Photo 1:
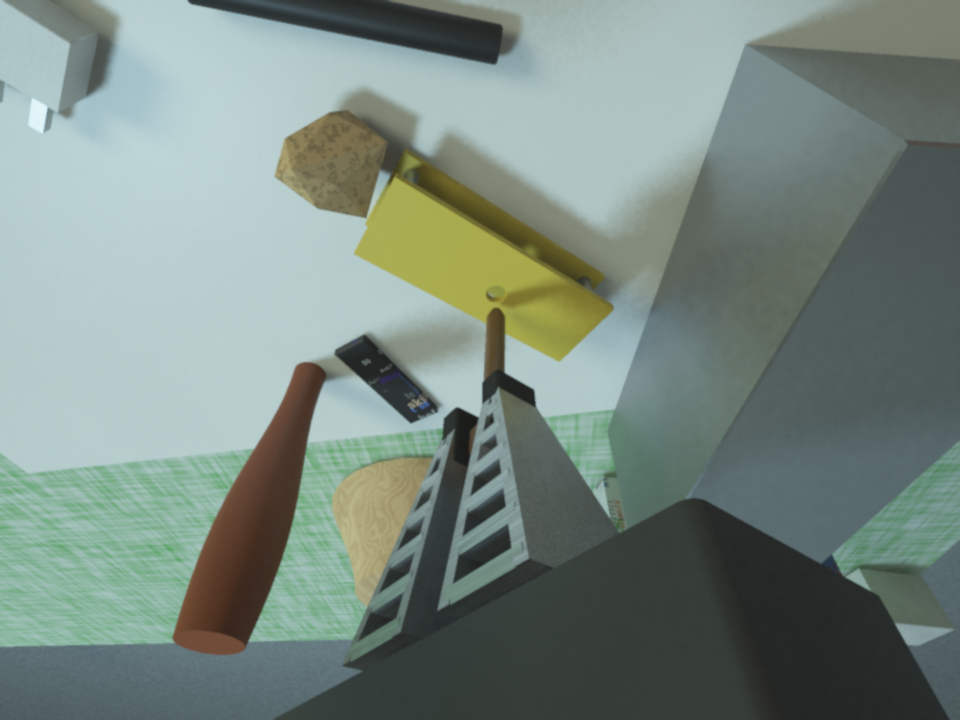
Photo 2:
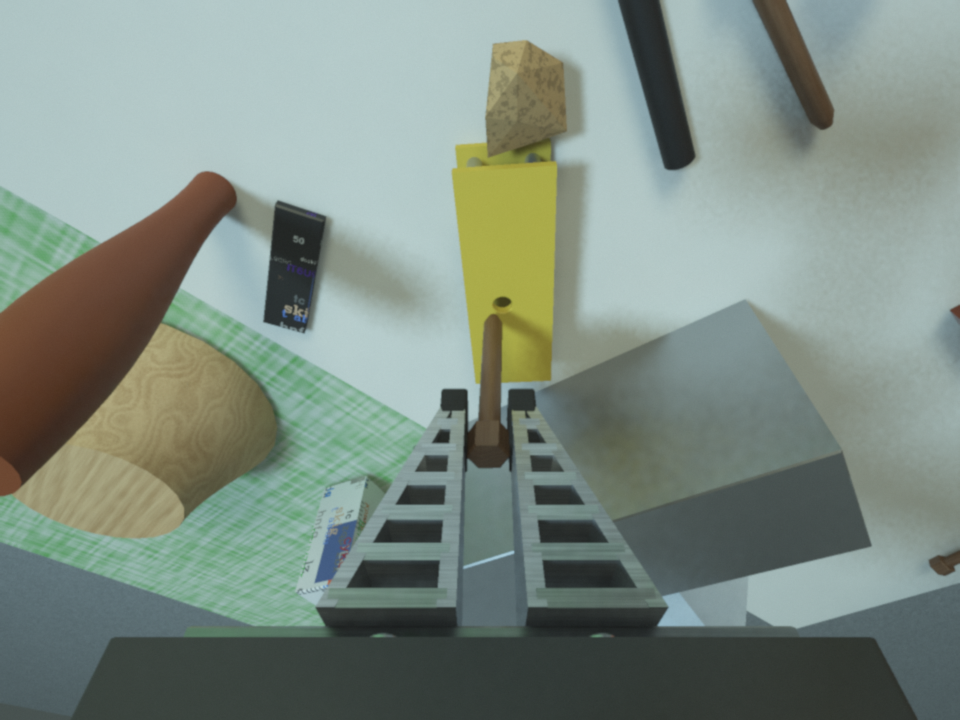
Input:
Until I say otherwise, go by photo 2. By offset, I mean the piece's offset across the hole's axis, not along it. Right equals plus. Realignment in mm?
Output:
3.2 mm
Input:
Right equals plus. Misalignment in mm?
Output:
-3.2 mm
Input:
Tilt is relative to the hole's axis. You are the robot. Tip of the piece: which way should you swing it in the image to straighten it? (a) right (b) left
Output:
b
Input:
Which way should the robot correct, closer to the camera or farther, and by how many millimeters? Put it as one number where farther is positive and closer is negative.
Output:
-2.2 mm
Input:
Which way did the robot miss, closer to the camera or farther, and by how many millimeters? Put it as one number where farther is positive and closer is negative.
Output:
+2.2 mm
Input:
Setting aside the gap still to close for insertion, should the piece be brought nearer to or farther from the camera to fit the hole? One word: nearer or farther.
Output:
nearer
